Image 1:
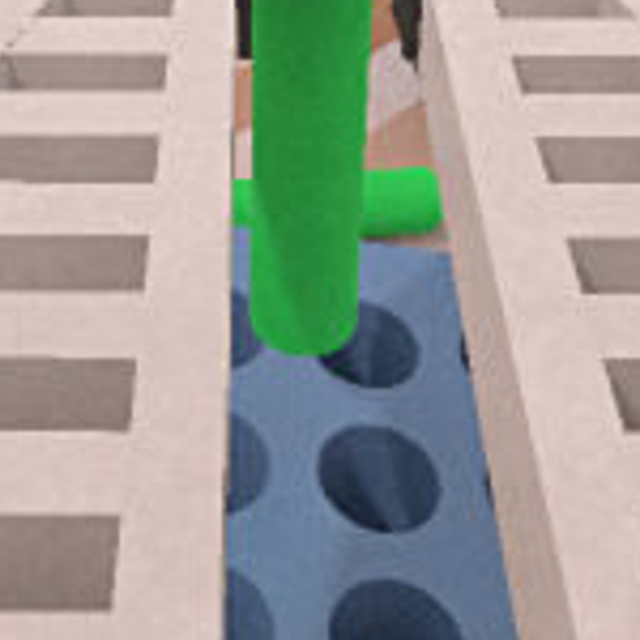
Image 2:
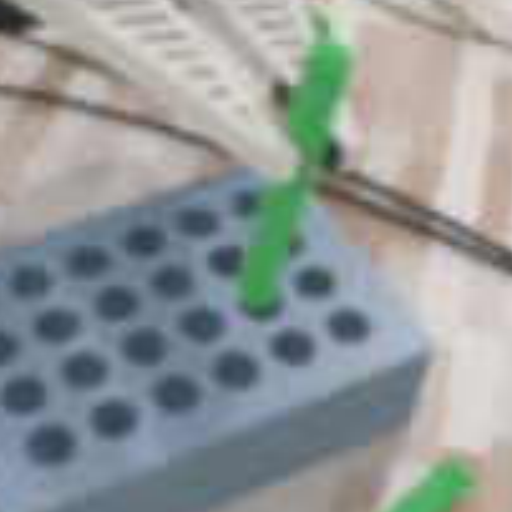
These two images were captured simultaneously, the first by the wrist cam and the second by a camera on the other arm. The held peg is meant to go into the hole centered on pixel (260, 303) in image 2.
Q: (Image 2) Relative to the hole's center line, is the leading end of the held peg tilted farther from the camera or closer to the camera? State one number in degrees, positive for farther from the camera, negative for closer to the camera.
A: -5
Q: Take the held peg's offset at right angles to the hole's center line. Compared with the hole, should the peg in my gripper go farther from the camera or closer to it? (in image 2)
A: It should go farther from the camera.
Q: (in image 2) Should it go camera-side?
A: No.
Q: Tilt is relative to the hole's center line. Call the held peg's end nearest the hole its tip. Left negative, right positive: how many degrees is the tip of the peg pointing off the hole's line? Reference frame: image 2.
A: -8°
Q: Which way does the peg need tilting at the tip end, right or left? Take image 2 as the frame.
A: Right
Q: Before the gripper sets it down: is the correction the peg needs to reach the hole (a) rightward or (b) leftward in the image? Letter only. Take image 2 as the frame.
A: a
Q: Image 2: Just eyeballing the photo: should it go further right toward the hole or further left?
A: It should go further right.
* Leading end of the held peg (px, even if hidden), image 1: [303, 327]
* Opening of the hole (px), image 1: [207, 458]
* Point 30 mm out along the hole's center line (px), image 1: [273, 180]
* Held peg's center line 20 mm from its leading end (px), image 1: [308, 135]
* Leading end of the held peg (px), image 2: [251, 298]
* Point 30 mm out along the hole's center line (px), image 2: [271, 208]
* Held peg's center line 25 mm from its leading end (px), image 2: [279, 211]
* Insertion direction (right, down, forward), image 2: [-0.05, 0.55, 0.84]
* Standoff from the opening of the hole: 10 mm
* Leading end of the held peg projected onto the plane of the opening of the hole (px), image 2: [248, 329]
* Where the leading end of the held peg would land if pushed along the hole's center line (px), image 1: [280, 412]
